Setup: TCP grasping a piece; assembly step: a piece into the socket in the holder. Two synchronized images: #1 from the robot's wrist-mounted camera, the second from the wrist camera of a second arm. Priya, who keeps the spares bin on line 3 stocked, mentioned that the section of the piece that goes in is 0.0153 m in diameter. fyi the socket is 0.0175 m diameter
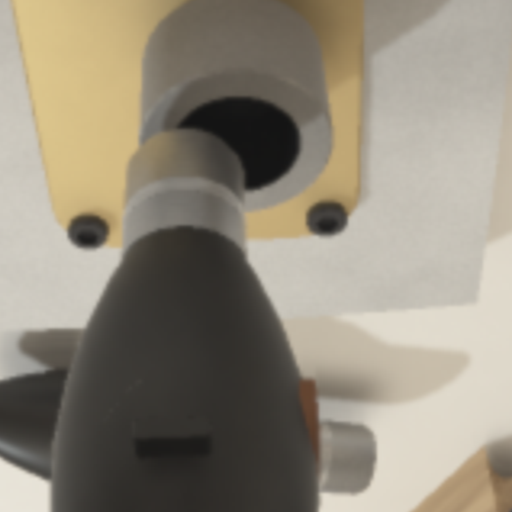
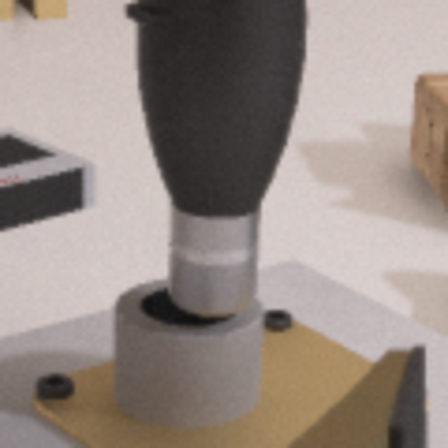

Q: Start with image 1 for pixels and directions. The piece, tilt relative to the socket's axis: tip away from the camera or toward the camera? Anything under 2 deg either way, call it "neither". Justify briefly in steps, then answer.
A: Tip at [184, 167]
30 mm back along its center line: [184, 346]
If it were straight, that would be at [184, 346]
The difference has a component of 0.0 px away from the camera
At about 5.45 px/mm, that's 0.0 / 5.45 = 0.0 mm
Its rear end leans asin(0.0 / 30) = 0° that way
Answer: neither
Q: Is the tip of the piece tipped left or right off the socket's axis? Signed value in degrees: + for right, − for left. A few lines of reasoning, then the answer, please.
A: Tip at [184, 167]
30 mm back along its center line: [184, 346]
If it were straight, that would be at [184, 346]
The difference has a component of 0.0 px right
At about 8.84 px/mm, that's 0.0 / 8.84 = 0.0 mm
Its rear end leans asin(0.0 / 30) = 0° that way
Answer: 0
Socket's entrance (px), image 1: [236, 146]
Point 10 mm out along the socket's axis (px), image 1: [239, 198]
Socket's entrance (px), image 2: [189, 305]
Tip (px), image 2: [212, 299]
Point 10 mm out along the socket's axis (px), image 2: [191, 254]
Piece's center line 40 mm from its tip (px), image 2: [220, 79]
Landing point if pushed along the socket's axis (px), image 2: [211, 320]
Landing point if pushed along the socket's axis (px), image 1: [184, 146]
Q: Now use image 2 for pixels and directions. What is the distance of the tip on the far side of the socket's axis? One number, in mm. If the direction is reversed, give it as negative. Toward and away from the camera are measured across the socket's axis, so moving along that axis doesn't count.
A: -5.8
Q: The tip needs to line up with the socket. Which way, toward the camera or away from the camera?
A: Away
